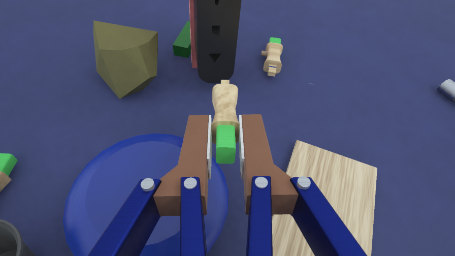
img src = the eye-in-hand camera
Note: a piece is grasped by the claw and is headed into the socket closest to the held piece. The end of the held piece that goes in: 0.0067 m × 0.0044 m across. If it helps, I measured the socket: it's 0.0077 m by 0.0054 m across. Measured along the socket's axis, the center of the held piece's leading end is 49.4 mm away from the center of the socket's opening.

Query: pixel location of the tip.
(224, 84)

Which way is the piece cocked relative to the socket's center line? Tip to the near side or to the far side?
far side

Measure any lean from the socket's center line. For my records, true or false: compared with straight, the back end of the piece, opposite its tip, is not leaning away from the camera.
True

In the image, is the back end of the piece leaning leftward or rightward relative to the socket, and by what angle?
Leftward, 6.1°

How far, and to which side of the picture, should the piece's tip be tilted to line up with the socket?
6.1° to the left

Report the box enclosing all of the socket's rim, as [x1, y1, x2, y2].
[211, 25, 220, 36]

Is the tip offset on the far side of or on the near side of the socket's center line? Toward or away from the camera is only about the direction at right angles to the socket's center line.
far side

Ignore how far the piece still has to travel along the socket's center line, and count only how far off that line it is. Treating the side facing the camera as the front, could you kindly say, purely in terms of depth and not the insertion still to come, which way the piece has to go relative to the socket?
Toward the front

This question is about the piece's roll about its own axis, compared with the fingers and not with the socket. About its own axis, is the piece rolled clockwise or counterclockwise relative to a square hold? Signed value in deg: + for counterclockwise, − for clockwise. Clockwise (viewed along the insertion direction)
-2.8

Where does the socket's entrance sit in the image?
(215, 31)

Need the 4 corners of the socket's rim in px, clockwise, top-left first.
(211, 25), (220, 25), (219, 36), (211, 36)

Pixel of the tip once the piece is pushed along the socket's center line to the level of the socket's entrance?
(215, 34)

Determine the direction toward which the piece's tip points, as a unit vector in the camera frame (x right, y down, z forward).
[-0.01, -0.71, 0.71]

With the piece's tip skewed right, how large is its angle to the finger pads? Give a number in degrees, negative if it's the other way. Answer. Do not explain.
0.0

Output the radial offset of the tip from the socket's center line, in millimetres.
2.7 mm
